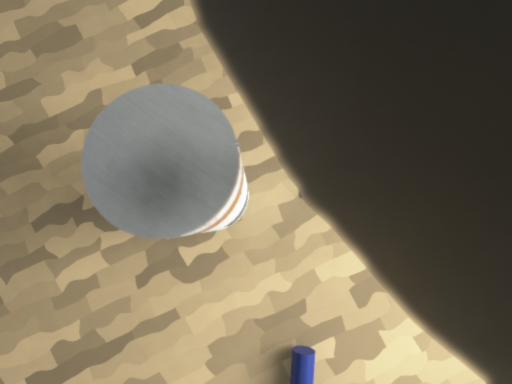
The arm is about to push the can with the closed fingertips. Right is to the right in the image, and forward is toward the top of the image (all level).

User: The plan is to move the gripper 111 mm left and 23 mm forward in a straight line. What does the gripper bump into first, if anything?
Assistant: The can
